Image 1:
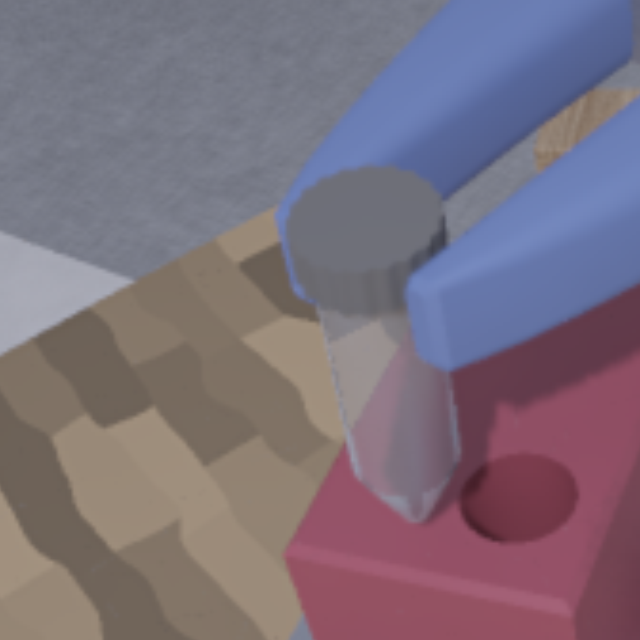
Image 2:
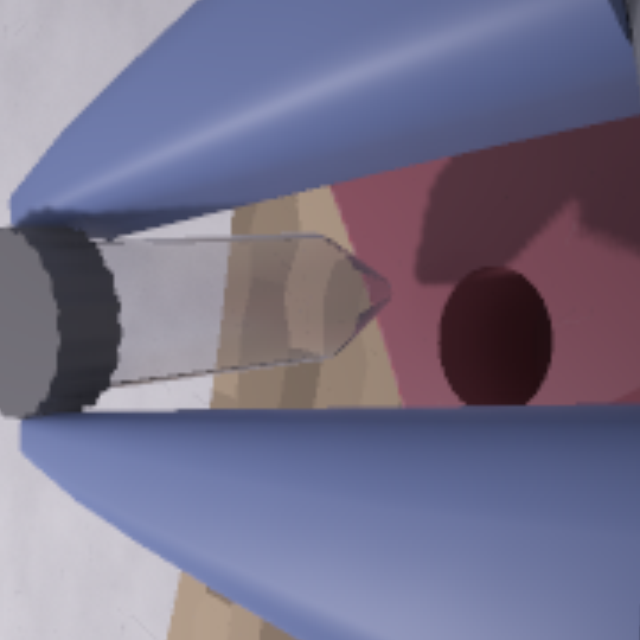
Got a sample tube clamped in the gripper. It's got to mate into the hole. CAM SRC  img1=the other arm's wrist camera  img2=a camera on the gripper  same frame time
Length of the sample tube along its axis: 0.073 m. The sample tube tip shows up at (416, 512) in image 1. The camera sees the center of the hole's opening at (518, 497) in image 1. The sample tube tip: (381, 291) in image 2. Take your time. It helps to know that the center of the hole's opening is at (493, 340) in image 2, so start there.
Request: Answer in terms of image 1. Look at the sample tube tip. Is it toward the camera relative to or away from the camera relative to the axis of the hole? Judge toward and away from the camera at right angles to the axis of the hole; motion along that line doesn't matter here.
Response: Toward

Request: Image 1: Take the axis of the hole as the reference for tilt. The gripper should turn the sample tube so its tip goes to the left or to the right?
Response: So the tip goes to the right.

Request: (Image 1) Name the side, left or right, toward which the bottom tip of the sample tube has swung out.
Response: left

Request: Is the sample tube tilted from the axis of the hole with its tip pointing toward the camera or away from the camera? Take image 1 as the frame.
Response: Away

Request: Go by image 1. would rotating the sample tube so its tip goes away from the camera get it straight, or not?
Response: no

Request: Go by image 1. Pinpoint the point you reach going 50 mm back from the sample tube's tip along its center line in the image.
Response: (382, 322)

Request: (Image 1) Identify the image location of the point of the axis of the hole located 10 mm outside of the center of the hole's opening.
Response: (512, 461)

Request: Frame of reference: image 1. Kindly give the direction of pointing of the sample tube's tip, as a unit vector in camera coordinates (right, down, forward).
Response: [0.02, 0.63, 0.78]

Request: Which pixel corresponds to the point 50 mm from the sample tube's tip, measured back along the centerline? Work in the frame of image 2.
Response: (149, 310)

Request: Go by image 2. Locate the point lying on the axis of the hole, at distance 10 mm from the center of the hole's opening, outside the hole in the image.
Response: (459, 339)

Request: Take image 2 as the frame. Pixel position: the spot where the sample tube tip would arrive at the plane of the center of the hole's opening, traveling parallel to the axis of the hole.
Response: (406, 293)

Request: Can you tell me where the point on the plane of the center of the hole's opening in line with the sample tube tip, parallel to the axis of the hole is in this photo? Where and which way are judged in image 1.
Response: (422, 537)

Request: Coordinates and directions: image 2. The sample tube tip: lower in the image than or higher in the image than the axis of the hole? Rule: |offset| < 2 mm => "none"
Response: Higher

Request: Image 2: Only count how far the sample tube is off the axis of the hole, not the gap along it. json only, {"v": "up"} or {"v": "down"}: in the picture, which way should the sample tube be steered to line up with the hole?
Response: {"v": "down"}
